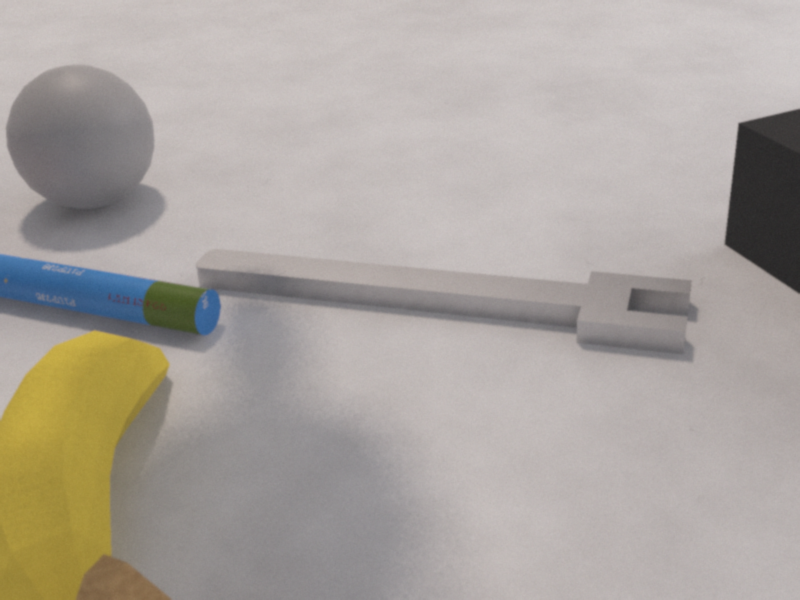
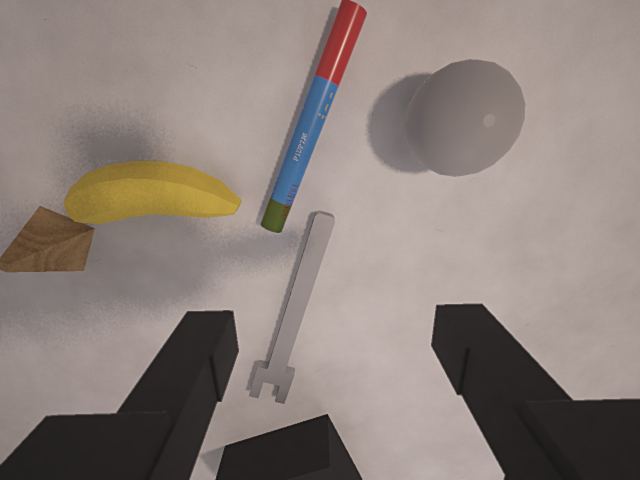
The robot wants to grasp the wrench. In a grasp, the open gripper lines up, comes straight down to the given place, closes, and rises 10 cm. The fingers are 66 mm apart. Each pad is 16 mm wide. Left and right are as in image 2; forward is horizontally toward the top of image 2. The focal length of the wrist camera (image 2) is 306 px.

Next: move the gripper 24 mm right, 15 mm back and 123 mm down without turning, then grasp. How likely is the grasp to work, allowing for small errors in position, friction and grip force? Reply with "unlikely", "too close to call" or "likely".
unlikely

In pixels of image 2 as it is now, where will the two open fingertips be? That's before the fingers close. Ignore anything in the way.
(311, 242) and (401, 240)

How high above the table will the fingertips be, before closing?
5 mm
